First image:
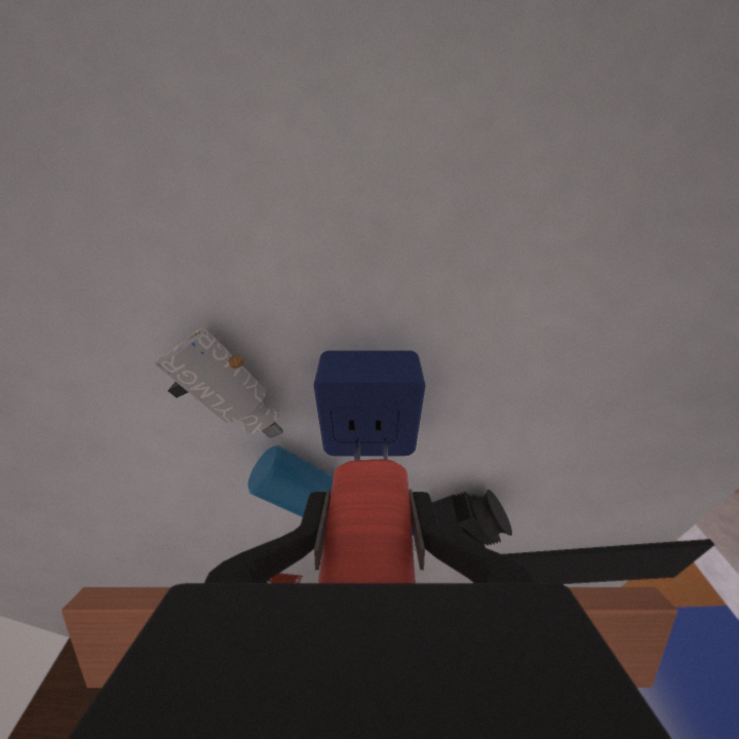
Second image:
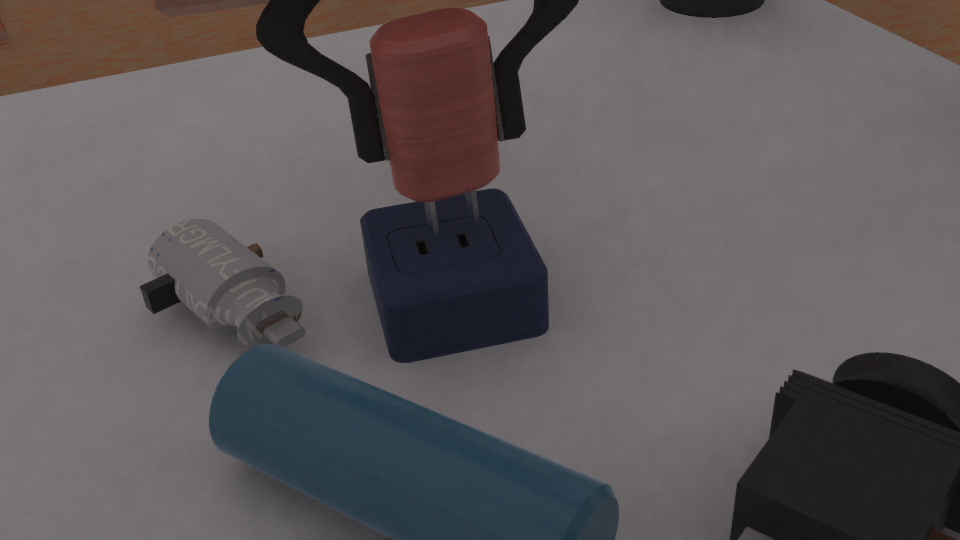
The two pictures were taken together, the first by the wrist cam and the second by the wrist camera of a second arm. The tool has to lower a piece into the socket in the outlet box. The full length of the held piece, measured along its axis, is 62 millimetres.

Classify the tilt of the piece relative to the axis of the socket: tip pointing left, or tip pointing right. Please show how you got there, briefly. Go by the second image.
Tip at (453, 225)
50 mm back along its center line: (433, 69)
If it were straight, that would be at (439, 66)
The difference has a component of 6.5 px left
At about 3.76 px/mm, that's 6.5 / 3.76 = 1.7 mm
Its back end leans asin(1.7 / 50) = 2° that way, so its tip points right
Final answer: right
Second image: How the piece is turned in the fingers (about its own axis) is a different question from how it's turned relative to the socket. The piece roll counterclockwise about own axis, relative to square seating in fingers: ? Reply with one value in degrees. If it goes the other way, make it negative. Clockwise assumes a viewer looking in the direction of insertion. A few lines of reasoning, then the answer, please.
Across its tip, its midline runs from (431, 232) to (476, 219)
Square in the fingers, that would run from (430, 230) to (477, 220)
So it's rolled about 8° counterclockwise
Final answer: +8
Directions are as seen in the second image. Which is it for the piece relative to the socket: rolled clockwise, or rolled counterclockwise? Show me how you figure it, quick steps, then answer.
Across its tip, its midline runs from (431, 232) to (476, 219)
Matched to the socket, that would run from (430, 230) to (477, 220)
So it's rolled about 8° counterclockwise
Final answer: counterclockwise
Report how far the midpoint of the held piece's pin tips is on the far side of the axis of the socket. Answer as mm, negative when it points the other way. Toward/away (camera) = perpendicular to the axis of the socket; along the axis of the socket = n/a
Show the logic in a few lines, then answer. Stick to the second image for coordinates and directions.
The second image: tip at (453, 225), socket at (442, 243)
The first image: tip at (372, 442), socket at (365, 425)
Let g be the gap along the axis, d the offset away from the second image's camera, and s the offset to the right in the second image
s ≈ 3.7 mm
In the second image it looks 5.0 mm out along the axis: 0.84 g + 0.54 d = 5.0
In the first image it looks 7.5 mm out along the axis: 0.75 g - 0.66 d + 0.09 s = 7.5
Solving: g = 7.5 mm, d = -2.4 mm
Final answer: -2.4
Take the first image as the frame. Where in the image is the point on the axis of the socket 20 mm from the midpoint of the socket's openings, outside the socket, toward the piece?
(364, 461)
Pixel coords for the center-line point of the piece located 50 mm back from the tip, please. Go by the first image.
(367, 564)
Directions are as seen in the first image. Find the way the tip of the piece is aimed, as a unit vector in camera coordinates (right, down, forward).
[0.04, -0.62, 0.78]
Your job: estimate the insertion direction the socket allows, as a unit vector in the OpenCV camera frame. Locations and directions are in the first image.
[0.00, -0.61, 0.79]
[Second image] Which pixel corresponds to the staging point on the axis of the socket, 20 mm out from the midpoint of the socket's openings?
(437, 186)
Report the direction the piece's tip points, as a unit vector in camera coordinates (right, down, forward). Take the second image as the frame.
[0.09, 0.80, 0.59]
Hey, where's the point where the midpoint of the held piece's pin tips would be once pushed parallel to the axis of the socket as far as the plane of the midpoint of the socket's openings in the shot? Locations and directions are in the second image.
(455, 246)
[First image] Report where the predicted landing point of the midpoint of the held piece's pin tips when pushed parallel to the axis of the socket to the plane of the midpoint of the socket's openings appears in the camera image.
(371, 429)
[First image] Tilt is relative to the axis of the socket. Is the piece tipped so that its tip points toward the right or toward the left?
Its tip points toward the right.
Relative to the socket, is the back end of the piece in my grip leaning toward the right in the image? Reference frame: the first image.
No
